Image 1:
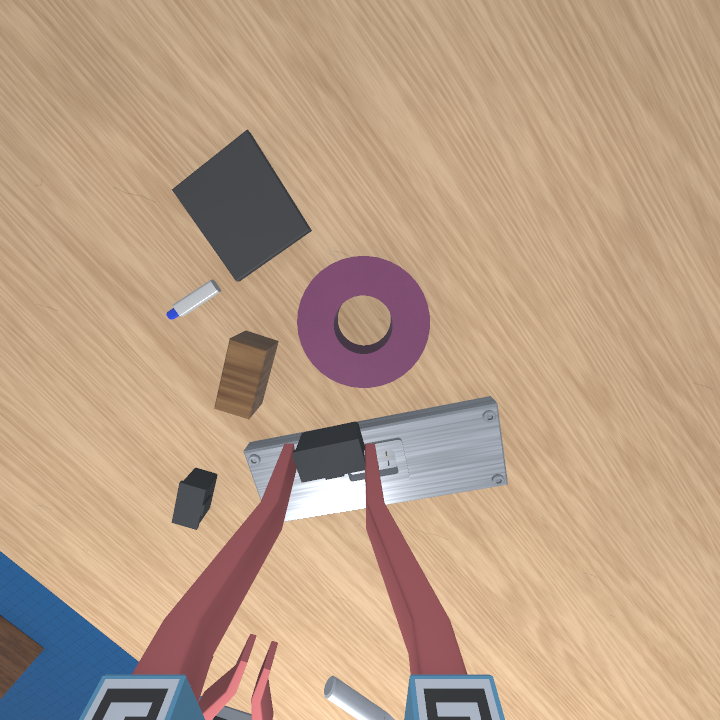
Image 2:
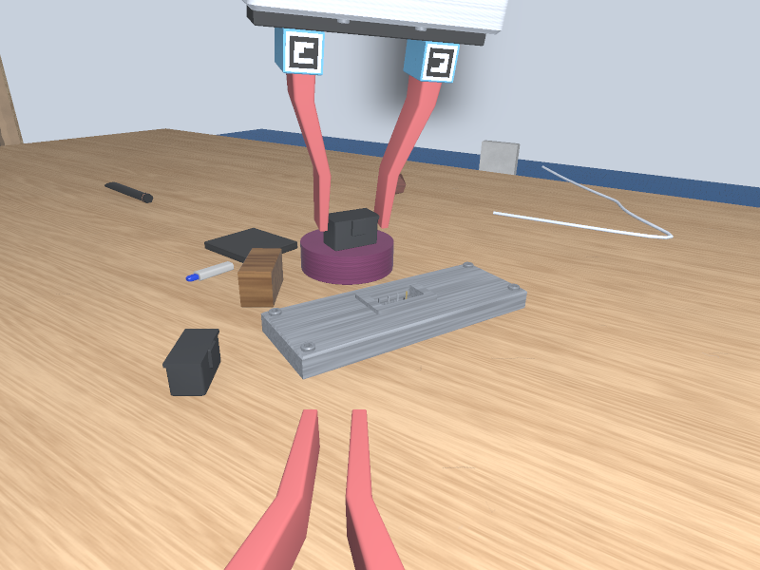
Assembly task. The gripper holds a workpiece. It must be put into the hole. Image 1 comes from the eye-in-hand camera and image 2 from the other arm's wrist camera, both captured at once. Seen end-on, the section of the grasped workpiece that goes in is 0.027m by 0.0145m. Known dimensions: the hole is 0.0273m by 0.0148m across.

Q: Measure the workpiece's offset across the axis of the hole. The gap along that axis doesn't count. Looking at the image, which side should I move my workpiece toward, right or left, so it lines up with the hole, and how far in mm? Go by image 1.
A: Right, 20 mm

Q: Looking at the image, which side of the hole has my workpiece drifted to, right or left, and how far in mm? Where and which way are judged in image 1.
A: Left, 20 mm

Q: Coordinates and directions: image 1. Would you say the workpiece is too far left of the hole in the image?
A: Yes

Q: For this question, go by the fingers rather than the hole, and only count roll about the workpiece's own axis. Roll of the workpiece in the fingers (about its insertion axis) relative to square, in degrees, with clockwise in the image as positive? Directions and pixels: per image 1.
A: -14°

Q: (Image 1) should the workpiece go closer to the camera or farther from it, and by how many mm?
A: farther from the camera, 25 mm

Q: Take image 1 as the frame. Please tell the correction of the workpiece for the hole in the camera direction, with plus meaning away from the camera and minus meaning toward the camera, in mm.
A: +25 mm

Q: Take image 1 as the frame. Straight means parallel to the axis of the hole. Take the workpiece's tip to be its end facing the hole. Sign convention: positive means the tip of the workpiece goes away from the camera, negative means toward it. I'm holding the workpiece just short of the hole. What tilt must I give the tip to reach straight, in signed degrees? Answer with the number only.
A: 2

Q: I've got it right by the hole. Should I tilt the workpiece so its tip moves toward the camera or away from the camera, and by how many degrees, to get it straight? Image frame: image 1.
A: Tip away from the camera, 2°

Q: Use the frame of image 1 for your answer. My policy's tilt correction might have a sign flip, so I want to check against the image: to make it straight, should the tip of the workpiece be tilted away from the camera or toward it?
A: The tip should be tilted away from the camera.
